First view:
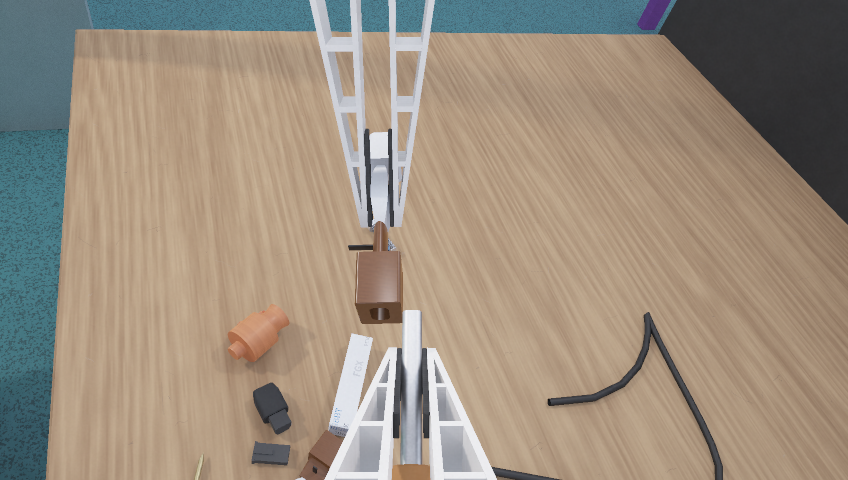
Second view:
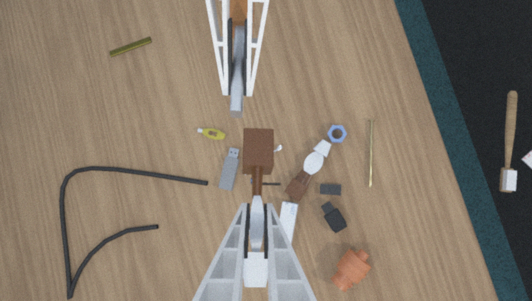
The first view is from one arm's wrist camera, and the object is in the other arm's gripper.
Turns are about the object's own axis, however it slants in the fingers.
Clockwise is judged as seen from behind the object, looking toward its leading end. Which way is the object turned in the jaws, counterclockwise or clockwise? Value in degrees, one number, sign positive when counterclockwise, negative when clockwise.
-2
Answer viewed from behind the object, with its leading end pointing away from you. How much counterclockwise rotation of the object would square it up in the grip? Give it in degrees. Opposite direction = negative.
+2
